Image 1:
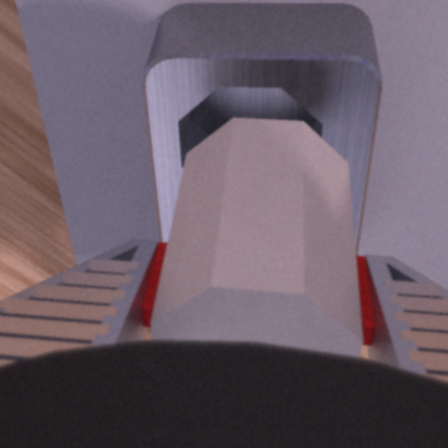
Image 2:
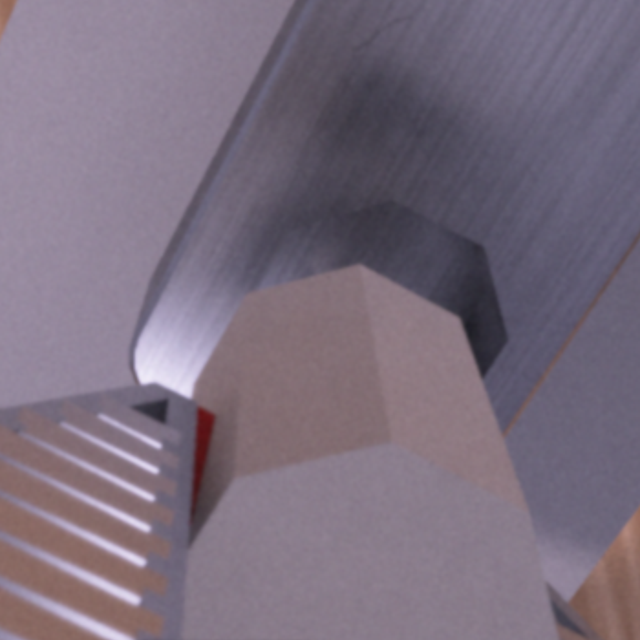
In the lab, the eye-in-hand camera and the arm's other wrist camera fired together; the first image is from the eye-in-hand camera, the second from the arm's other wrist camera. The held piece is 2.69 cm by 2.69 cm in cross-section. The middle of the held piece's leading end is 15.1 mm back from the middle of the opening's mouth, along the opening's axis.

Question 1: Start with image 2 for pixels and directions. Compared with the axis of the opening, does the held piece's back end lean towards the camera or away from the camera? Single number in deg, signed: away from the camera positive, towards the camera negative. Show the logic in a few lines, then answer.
If it were straight, the held piece would be seen about 25° from end-on
It's seen about 26° from end-on
Its back end leans 26 - 25 = 1° away from the camera, so its leading end points towards the camera
Final answer: +1
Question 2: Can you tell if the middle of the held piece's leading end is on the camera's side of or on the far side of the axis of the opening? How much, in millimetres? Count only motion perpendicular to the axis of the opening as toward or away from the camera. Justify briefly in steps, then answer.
Image 2: leading end at [337, 400], opening at [375, 328]
Image 1: leading end at [264, 183], opening at [249, 146]
Let g be the gap along the axis, d the offset away from image 2's camera, and s the offset to the right in image 2
s ≈ -5.0 mm
In image 2 it looks 6.3 mm out along the axis: 0.37 g + 0.93 d + 0.05 s = 6.3
In image 1 it looks 6.2 mm out along the axis: 0.62 g - 0.6 d + 0.51 s = 6.2
Solving: g = 15.1 mm, d = 1.0 mm
Final answer: far side, 1.0 mm
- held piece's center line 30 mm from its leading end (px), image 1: [255, 322]
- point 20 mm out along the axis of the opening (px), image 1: [243, 218]
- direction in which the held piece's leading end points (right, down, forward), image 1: [0.14, -0.62, 0.77]
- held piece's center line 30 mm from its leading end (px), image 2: [354, 570]
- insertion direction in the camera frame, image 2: [0.06, -0.37, 0.93]
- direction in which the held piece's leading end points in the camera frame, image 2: [0.06, -0.39, 0.92]
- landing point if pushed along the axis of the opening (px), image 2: [331, 344]
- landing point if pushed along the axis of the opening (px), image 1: [267, 130]
